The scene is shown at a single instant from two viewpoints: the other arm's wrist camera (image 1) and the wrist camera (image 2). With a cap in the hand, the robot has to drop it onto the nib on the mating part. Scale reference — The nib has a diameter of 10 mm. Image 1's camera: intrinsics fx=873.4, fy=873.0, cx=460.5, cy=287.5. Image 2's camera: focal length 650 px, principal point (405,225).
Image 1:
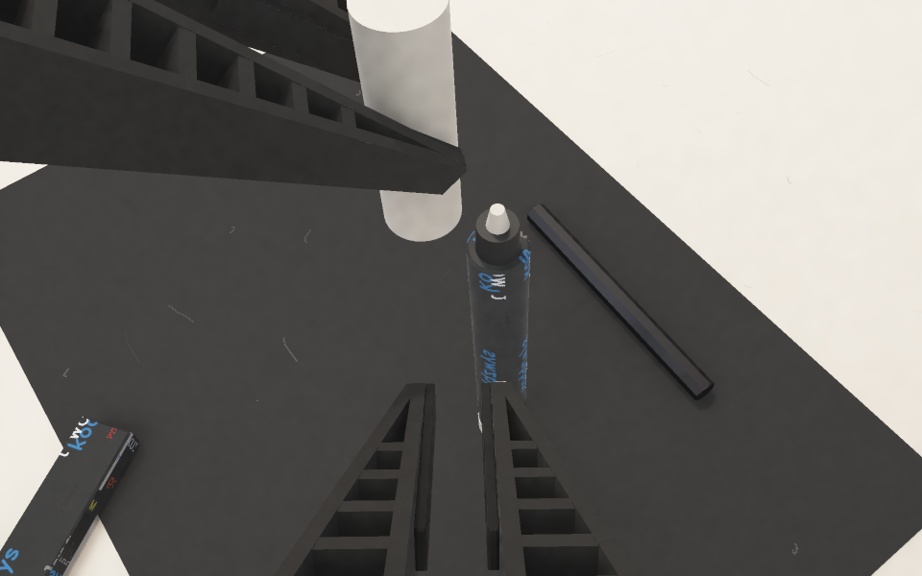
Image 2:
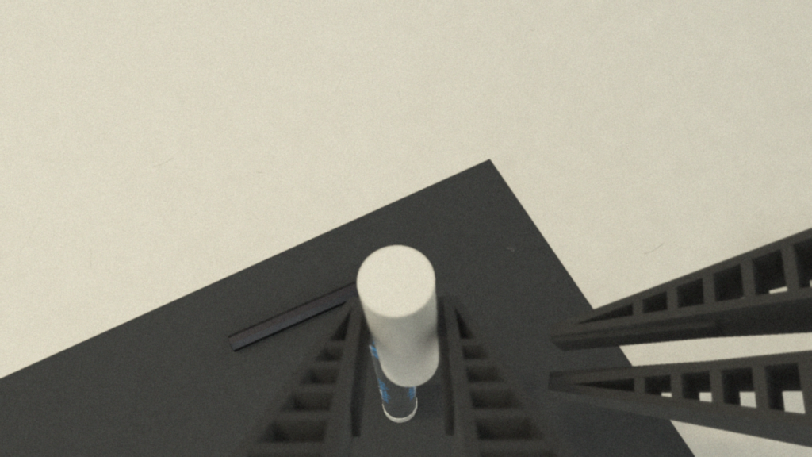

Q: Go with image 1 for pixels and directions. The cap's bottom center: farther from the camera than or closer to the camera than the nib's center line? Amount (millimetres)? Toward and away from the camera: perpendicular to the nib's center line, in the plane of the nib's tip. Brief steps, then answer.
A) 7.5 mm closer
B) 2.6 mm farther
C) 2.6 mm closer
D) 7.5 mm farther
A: Image 1: bottom at (423,211), nib at (497,209)
Image 2: bottom at (409,358), nib at (388,316)
Let g be the gap along the axis, d the offset away from image 1's camera, and s the offset to the right in image 1
s ≈ -14.4 mm
In image 1 it looks 0.0 mm out along the axis: 0.6 g + 0.79 d + 0.05 s = 0.0
In image 2 it looks 3.8 mm across the axis (right is positive): -0.97 d + 0.24 s = 3.8
Solving: g = 11.0 mm, d = -7.5 mm
=> A
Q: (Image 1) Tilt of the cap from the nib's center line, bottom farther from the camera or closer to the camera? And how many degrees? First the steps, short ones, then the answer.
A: If it were straight, the cap would be seen about 37° from end-on
It's seen about 40° from end-on
Its upper end leans 40 - 37 = 3° farther from the camera, so its bottom points closer to the camera
=> Closer, 3°
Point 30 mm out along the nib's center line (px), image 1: (495,104)
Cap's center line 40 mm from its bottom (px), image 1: (402,40)
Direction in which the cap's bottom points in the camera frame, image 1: [0.04, 0.56, 0.83]
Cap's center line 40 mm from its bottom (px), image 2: (398,296)
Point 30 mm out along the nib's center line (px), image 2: (382,272)
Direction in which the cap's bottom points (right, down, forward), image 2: [0.06, 0.48, 0.87]
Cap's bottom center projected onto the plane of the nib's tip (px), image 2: (410,370)
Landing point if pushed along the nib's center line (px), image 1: (427,245)
